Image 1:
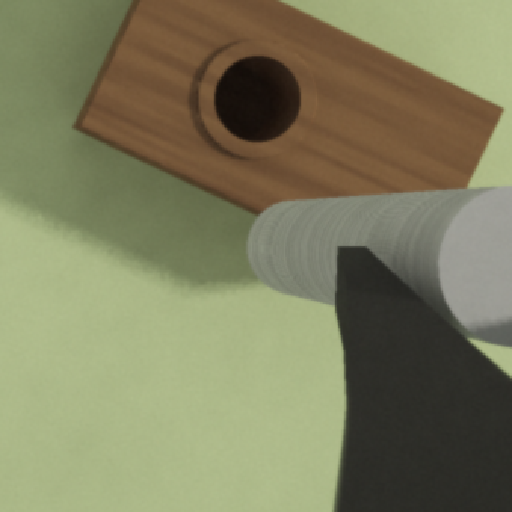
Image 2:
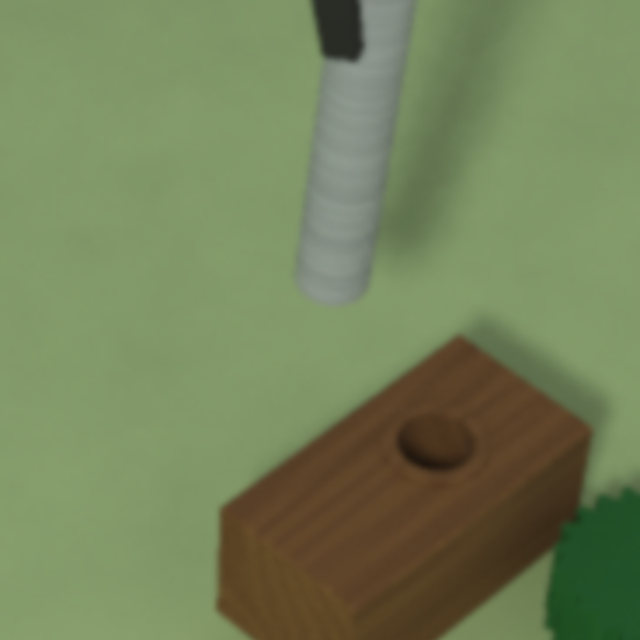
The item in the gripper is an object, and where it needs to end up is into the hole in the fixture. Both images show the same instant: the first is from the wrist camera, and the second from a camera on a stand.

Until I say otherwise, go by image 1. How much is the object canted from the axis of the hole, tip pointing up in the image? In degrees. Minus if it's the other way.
-3.5
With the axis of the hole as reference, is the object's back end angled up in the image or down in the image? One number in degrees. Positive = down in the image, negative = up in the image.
-3.5
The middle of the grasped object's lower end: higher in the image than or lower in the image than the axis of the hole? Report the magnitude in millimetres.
Lower, 27 mm
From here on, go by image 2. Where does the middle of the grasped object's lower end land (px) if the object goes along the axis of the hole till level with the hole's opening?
(322, 407)
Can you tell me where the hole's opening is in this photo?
(435, 441)
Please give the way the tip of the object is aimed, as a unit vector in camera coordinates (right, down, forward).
[-0.06, 0.59, 0.80]
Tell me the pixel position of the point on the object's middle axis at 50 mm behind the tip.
(357, 108)
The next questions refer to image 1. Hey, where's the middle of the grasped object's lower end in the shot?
(293, 247)
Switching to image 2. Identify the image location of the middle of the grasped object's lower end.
(332, 277)
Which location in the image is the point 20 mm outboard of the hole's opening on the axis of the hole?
(443, 380)
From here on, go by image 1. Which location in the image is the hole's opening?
(257, 99)
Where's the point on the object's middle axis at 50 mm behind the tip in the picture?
(375, 254)
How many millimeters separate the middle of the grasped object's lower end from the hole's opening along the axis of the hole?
41 mm
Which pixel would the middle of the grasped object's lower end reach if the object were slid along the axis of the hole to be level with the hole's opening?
(252, 231)
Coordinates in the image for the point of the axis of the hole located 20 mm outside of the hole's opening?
(276, 96)
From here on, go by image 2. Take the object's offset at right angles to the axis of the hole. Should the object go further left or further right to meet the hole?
right
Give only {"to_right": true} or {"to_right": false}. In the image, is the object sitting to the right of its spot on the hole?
{"to_right": false}
